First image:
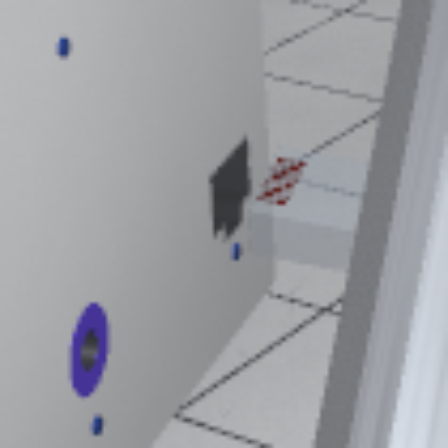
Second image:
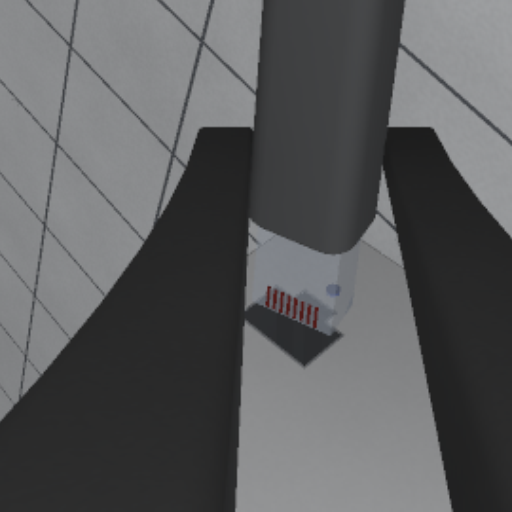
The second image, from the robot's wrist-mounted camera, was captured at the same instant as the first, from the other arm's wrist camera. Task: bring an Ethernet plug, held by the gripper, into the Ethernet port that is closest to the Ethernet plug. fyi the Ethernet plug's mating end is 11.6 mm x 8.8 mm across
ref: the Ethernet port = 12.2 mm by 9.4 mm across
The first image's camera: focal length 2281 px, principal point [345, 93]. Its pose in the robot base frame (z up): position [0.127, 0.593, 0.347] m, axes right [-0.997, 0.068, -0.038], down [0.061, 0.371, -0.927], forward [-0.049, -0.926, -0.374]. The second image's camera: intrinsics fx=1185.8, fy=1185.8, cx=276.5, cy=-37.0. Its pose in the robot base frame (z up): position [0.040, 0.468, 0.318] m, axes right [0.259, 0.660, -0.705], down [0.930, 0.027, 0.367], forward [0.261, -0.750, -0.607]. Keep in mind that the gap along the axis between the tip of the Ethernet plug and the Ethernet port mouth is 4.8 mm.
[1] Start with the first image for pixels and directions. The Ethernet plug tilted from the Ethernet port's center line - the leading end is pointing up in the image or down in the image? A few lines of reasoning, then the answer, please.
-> Leading end at [265, 199]
10 mm back along its center line: [347, 214]
If it were straight, that would be at [347, 207]
The difference has a component of 7.4 px down in the image
At about 8.75 px/mm, that's 7.4 / 8.75 = 0.8 mm
Its rear end leans asin(0.8 / 10) = 5° that way, so its leading end points up in the image
Answer: Up
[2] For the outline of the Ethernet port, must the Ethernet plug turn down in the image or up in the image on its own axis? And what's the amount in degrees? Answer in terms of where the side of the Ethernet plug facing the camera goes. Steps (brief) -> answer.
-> Across its leading end, its midline runs from [262, 170] to [267, 227]
Matched to the Ethernet port, that would run from [266, 165] to [263, 233]
So it's rolled about 16° down in the image
Answer: Up, 16 deg
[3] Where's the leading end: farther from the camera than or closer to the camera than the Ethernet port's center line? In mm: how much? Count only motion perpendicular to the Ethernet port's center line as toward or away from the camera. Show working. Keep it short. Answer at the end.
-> The first image: leading end at [265, 199], Ethernet port at [230, 185]
The second image: leading end at [302, 304], Ethernet port at [290, 325]
Let g be the gap along the axis, d the offset away from the first image's camera, and s the offset downward in the first image
s ≈ 1.2 mm
In the first image it looks 4.1 mm out along the axis: 0.94 g + 0.34 d = 4.1
In the second image it looks 2.7 mm out along the axis: 0.67 g + 0.7 d + 0.26 s = 2.7
Solving: g = 4.8 mm, d = -1.2 mm
Answer: Closer, 1.2 mm
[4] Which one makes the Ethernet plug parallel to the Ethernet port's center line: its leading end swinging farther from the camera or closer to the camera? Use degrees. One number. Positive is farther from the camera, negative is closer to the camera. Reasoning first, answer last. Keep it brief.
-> Leading end at [265, 199]
10 mm back along its center line: [347, 214]
If it were straight, that would be at [347, 207]
The difference has a component of 0.8 px farther from the camera
At about 2.52 px/mm, that's 0.8 / 2.52 = 0.3 mm
Its rear end leans asin(0.3 / 10) = 2° that way, so its leading end points closer to the camera
Answer: +2
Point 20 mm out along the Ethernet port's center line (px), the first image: [395, 201]
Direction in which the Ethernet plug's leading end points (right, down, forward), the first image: [-0.95, -0.17, 0.26]
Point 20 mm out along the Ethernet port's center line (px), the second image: [291, 215]
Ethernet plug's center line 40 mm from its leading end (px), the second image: [329, 48]
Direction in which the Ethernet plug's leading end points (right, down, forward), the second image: [-0.07, 0.88, 0.46]
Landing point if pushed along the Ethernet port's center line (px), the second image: [301, 329]
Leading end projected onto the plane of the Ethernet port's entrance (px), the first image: [226, 195]
